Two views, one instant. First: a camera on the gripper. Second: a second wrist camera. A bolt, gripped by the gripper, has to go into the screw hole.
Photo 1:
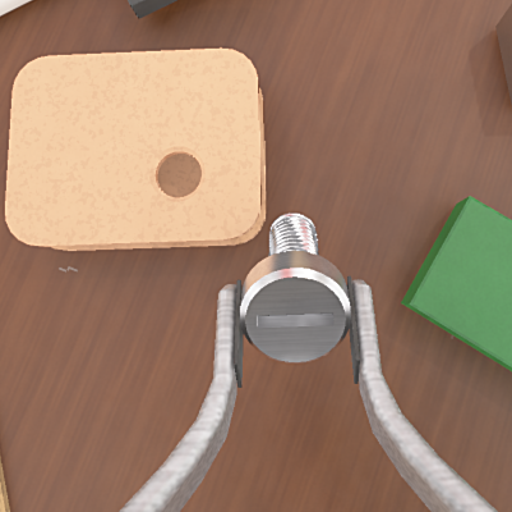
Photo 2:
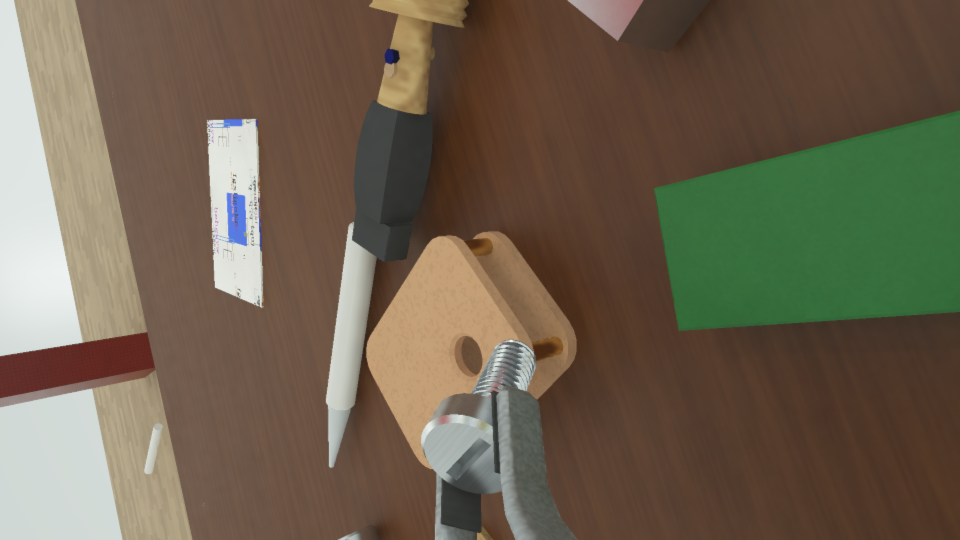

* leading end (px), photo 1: (293, 233)
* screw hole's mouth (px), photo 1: (177, 173)
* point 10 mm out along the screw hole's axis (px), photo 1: (169, 166)
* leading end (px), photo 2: (515, 357)
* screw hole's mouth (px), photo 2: (465, 357)
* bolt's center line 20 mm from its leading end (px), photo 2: (486, 419)
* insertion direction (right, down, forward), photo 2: [0.73, -0.11, 0.68]
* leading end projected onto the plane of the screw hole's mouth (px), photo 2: (553, 345)
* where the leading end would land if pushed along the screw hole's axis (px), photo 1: (294, 237)

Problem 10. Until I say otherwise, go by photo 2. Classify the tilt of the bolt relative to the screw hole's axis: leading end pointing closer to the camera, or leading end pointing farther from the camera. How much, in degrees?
15.9° farther

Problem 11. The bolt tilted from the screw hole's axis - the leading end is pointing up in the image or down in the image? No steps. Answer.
up

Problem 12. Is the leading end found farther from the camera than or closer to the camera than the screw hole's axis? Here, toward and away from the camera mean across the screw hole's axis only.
closer

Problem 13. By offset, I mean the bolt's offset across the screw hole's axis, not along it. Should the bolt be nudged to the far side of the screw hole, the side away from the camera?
Yes

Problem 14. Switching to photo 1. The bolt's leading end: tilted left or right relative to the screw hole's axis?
left

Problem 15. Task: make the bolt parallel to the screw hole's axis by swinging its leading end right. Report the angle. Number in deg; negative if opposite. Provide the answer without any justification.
+1.9

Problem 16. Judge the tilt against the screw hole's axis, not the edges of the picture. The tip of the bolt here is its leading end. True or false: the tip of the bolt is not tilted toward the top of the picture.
False

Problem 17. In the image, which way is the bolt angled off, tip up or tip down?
Tip up
